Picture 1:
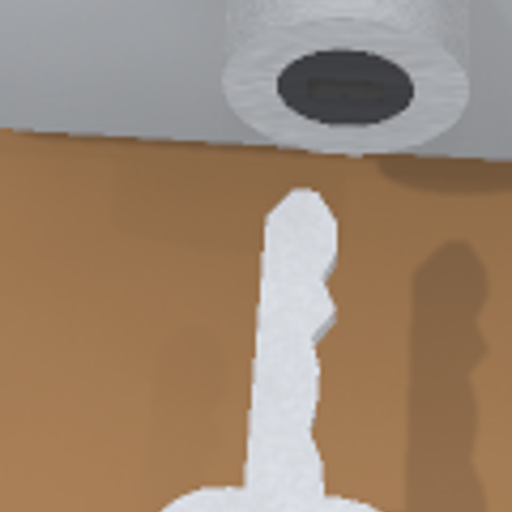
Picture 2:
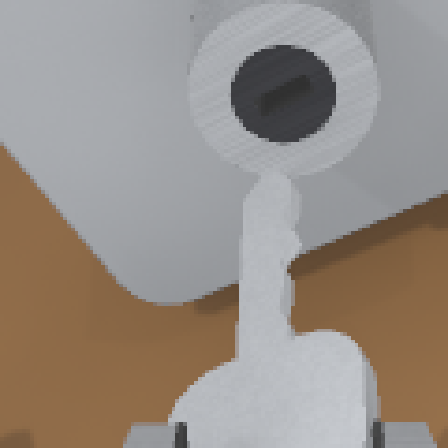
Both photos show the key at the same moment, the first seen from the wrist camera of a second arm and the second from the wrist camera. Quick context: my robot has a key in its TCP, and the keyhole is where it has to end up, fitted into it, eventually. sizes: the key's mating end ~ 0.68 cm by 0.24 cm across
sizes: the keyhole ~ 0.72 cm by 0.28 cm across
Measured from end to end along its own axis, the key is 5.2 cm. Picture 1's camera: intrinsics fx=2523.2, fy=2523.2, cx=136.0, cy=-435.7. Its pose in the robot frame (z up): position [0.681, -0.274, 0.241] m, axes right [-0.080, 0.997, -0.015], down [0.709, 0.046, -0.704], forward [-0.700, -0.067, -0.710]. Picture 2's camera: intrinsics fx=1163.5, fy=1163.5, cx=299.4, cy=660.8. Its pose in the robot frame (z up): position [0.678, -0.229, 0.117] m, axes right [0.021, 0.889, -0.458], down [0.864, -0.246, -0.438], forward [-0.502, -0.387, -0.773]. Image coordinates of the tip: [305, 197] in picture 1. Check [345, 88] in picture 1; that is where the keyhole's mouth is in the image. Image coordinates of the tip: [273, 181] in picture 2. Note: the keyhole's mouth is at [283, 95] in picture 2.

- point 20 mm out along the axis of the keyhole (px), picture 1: [340, 282]
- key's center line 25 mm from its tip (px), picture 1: [287, 456]
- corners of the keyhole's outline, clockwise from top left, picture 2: [251, 99], [304, 73], [315, 92], [263, 117]
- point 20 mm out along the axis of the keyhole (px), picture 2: [286, 206]
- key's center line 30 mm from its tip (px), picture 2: [269, 367]
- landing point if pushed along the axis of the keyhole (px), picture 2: [272, 129]
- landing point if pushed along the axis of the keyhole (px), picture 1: [308, 106]
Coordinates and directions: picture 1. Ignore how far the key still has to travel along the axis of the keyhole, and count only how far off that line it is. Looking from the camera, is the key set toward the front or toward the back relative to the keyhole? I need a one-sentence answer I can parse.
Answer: It is set toward the back.
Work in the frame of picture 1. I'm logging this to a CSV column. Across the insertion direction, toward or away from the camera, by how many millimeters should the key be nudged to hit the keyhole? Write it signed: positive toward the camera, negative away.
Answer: 3.3
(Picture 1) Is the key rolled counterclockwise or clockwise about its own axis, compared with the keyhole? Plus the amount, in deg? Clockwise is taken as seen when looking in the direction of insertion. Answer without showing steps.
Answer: 0°
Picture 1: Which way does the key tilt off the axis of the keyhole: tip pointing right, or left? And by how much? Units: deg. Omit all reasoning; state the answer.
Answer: right, 2°
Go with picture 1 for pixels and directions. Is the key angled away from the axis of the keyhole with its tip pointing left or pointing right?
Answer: right
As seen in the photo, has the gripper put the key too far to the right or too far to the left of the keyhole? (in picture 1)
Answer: It has put it too far to the left.
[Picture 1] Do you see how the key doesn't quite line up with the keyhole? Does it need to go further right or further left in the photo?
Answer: It needs to go further right.
